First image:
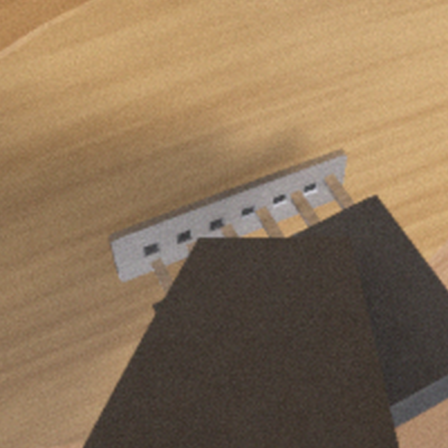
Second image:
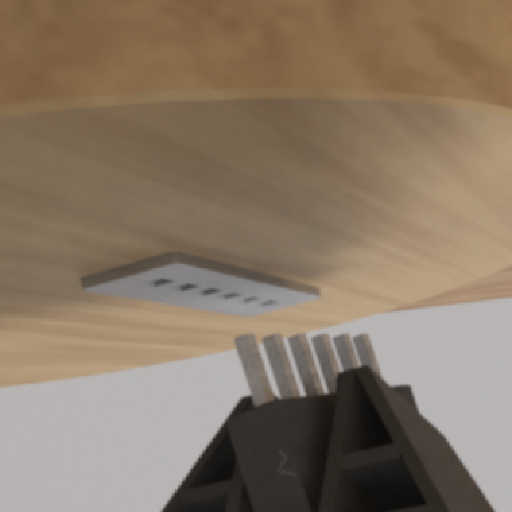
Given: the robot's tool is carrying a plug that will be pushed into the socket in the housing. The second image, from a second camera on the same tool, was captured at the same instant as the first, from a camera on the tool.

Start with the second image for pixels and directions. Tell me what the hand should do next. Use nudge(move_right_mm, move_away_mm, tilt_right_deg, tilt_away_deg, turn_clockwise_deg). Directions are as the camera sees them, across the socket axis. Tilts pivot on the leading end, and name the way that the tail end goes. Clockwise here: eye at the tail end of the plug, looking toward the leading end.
nudge(-8.9, 5.8, -6, 2, 7)
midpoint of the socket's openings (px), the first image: (233, 218)
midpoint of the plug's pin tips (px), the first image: (244, 220)
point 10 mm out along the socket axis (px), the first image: (262, 272)
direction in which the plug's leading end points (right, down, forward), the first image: [-0.50, -0.70, 0.50]
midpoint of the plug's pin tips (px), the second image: (308, 335)
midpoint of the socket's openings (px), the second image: (218, 294)
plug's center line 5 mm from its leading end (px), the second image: (321, 378)
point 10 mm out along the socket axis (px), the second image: (235, 378)
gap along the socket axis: 7.5 mm
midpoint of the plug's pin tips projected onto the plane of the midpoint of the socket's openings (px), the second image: (294, 270)
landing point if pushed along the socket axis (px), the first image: (221, 178)
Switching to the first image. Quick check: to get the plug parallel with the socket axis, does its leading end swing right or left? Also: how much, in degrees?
right, 2°
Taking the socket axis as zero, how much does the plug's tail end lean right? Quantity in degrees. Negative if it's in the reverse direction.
+2
